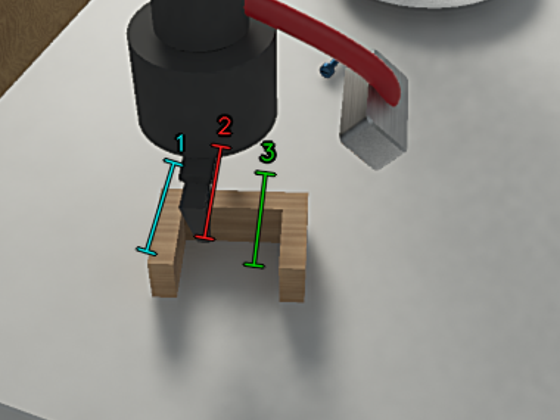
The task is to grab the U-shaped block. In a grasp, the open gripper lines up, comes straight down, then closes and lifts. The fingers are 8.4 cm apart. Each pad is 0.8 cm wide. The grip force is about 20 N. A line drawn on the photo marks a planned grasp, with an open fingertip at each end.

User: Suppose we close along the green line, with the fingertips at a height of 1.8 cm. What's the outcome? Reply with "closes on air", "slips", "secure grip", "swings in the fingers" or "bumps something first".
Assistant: secure grip
